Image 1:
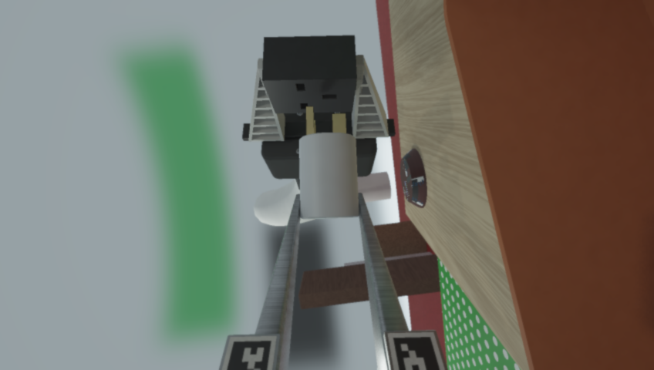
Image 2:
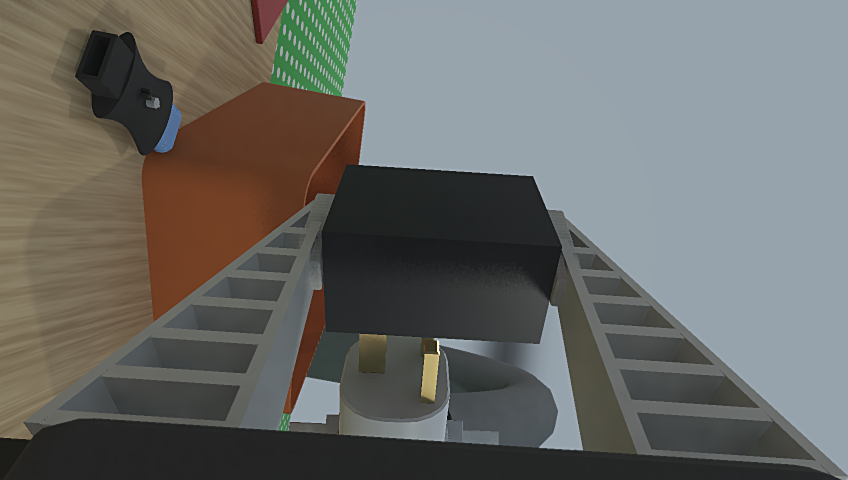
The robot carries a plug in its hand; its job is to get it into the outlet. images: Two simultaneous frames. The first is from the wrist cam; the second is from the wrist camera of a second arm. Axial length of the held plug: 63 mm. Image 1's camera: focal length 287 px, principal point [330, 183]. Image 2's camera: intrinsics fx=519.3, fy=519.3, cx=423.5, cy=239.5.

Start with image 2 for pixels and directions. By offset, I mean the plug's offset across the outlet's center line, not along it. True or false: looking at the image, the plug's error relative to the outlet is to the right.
False
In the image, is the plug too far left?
Yes
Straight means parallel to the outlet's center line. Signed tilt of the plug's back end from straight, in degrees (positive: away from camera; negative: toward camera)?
-7°
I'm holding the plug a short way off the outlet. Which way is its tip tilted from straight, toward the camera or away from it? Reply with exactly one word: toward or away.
away
